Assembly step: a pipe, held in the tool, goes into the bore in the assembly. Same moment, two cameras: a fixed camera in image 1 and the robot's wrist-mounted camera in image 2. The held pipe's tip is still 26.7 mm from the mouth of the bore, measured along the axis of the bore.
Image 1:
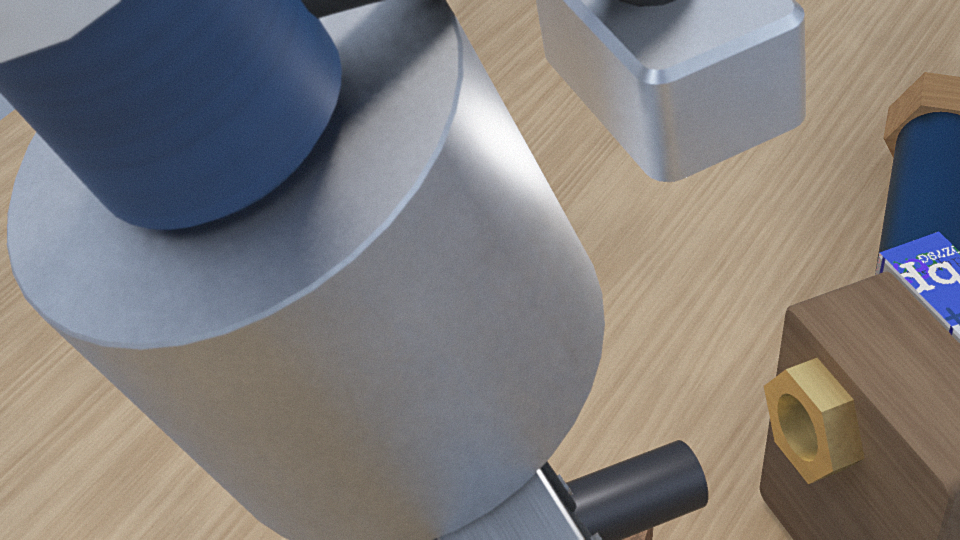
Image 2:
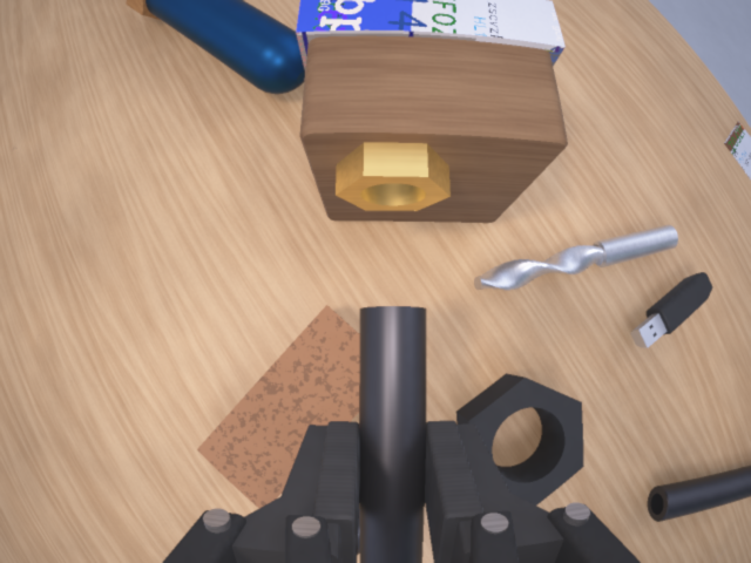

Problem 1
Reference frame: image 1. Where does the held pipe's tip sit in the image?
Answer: [690, 473]
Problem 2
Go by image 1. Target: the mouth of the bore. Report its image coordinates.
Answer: [797, 427]
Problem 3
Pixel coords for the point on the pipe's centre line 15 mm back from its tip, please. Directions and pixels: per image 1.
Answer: [628, 497]
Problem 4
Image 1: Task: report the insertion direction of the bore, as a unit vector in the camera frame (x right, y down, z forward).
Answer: [0.91, -0.30, 0.29]
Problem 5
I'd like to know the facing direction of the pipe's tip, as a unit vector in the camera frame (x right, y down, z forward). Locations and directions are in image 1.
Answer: [0.91, -0.30, 0.29]
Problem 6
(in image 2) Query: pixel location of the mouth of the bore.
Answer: [393, 195]
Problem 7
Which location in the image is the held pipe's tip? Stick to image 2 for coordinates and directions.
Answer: [393, 308]
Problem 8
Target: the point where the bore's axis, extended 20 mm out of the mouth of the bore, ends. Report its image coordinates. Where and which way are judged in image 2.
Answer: [393, 279]
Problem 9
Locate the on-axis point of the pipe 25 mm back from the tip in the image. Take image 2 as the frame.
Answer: [392, 417]
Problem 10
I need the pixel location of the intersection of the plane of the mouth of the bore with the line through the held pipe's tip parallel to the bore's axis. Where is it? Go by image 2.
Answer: [392, 197]
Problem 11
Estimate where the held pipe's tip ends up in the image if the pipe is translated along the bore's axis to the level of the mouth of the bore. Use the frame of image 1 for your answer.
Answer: [796, 432]
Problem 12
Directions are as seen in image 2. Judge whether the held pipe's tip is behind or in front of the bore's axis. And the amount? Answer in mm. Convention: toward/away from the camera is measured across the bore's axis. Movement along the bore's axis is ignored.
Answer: 2 mm behind
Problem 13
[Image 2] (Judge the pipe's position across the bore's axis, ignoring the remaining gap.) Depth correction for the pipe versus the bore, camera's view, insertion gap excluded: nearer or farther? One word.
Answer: nearer
